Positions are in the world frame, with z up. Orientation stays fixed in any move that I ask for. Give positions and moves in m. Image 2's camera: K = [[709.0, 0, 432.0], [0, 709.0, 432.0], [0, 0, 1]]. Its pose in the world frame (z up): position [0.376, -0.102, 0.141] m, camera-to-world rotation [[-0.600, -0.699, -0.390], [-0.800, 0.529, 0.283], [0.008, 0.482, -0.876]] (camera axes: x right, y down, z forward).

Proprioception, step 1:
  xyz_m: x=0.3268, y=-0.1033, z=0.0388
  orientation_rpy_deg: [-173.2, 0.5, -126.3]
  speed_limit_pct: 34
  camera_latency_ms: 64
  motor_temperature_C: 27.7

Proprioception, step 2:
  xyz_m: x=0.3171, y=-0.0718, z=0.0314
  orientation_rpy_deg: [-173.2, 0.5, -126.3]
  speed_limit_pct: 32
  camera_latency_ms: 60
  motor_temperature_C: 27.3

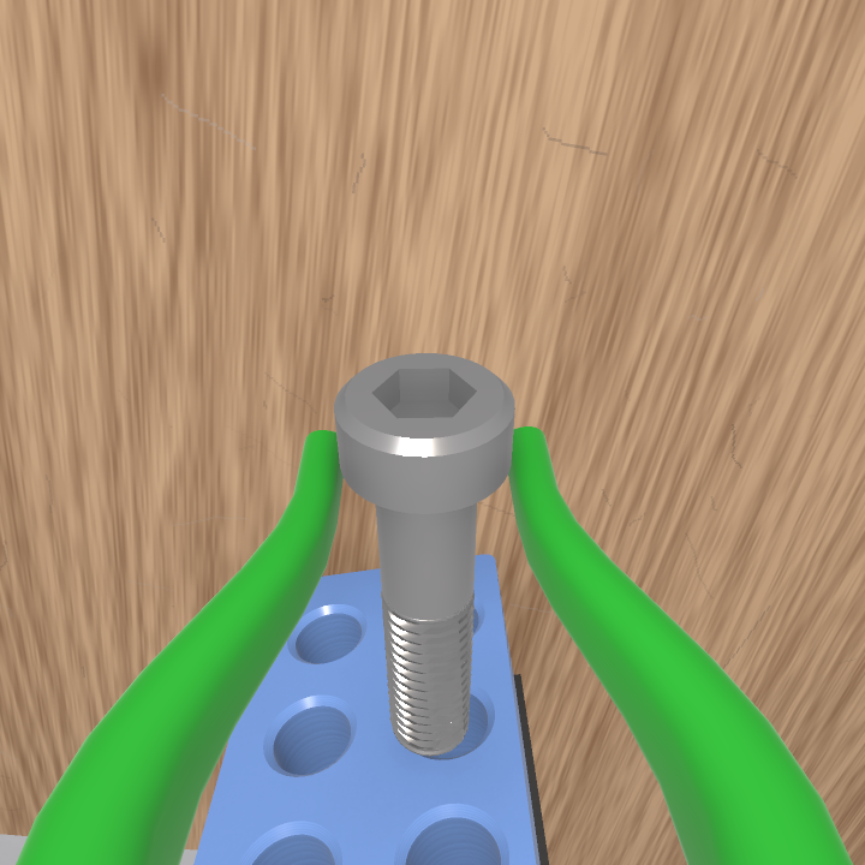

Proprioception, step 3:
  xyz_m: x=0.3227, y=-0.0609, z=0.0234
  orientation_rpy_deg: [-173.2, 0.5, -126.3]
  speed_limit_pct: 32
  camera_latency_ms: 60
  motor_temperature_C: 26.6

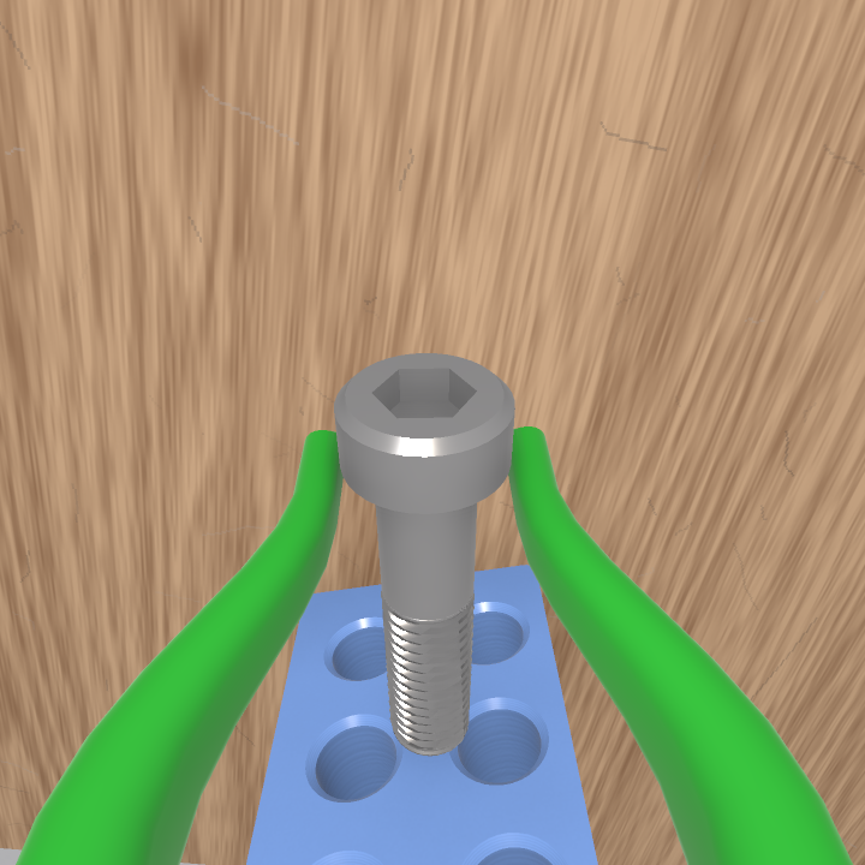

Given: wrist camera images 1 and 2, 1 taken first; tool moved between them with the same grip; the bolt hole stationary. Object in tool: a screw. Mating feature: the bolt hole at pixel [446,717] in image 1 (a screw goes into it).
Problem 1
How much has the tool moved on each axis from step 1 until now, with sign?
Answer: x=-0.0041, y=0.0424, z=-0.0154
